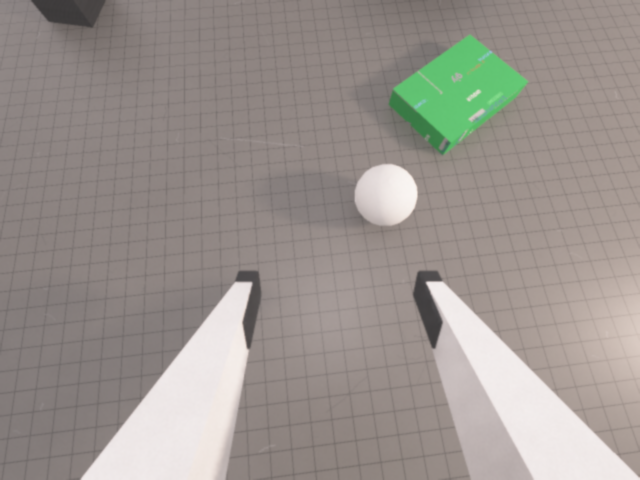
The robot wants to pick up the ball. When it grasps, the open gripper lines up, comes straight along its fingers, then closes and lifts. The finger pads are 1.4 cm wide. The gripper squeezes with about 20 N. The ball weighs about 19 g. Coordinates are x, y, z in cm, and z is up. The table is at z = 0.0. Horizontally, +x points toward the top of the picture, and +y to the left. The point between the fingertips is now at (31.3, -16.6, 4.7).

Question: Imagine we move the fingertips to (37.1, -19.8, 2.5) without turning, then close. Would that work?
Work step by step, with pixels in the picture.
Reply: Open fingertips: (321, 197) and (446, 198)
Their height above the table: 2.5 cm
Way in: clear.
The fingers overlap it by 1.3 cm from their tips.
Width at the pads: 3.5 cm
Once gripped, the pads press on it about 25° from head-on.
Weight: about 19 g
Center of mass: (385, 195)
The pads can hold that.
Answer: Yes.
